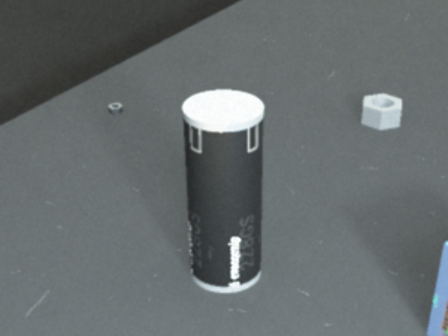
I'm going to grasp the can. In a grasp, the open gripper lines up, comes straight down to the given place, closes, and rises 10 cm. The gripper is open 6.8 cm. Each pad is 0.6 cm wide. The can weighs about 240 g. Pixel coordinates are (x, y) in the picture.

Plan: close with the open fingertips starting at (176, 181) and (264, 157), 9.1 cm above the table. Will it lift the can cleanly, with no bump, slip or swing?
Yes
